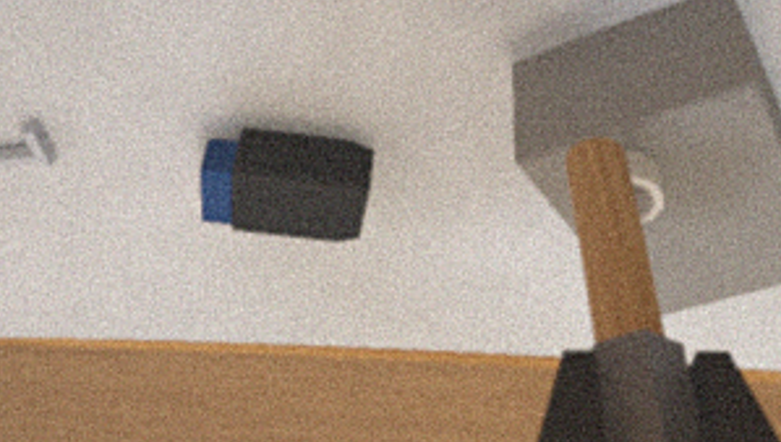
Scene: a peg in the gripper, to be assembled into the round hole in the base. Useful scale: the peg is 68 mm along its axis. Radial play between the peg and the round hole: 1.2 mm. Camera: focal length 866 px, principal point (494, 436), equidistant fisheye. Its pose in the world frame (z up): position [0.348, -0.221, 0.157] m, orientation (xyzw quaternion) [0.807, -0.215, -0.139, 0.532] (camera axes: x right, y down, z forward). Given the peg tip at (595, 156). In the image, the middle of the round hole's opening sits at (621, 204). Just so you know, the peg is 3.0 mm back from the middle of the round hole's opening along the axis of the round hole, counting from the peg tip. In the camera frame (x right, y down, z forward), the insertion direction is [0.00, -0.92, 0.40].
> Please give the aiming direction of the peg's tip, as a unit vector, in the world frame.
[-0.09, -0.03, -1.00]
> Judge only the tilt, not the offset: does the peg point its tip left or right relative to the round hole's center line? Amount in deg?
left, 4 degrees
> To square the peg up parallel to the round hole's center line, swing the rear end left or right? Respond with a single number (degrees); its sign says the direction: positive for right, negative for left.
-4
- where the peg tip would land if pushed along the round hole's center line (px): (593, 145)
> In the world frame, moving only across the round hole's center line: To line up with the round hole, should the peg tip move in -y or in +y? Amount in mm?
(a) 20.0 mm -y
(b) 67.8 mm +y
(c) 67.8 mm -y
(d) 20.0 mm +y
a
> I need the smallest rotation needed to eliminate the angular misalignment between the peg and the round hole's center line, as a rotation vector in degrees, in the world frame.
[2, -5, 0]
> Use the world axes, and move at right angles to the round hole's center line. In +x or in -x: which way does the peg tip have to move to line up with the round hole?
-x
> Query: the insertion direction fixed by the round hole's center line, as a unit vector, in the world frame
[0.00, 0.00, -1.00]
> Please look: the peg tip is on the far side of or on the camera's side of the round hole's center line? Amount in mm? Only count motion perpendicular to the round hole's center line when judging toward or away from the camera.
camera's side, 19.6 mm
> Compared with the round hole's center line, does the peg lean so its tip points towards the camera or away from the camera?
away
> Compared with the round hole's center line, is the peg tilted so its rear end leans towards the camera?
yes
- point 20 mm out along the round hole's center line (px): (629, 281)
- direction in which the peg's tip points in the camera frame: [-0.07, -0.89, 0.46]
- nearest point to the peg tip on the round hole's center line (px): (623, 215)
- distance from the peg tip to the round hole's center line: 20.1 mm
